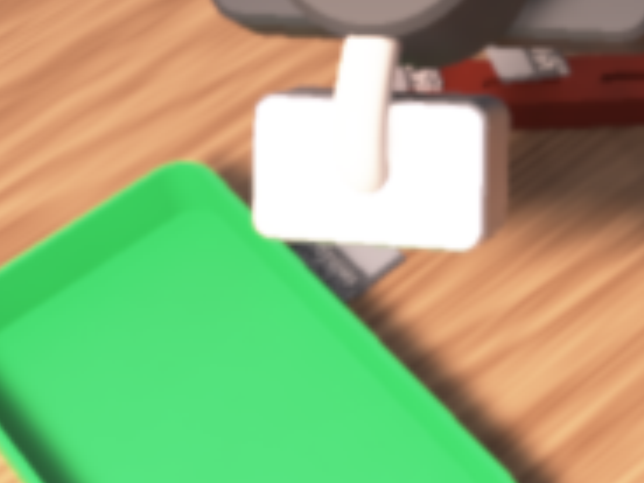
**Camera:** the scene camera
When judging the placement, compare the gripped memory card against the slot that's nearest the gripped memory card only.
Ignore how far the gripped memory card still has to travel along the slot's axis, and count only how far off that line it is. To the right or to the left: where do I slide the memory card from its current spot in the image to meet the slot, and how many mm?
To the left, 5 mm
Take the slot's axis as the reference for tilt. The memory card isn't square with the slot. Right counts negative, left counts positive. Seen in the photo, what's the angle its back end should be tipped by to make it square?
-12°
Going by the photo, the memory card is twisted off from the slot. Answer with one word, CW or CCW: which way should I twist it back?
CCW
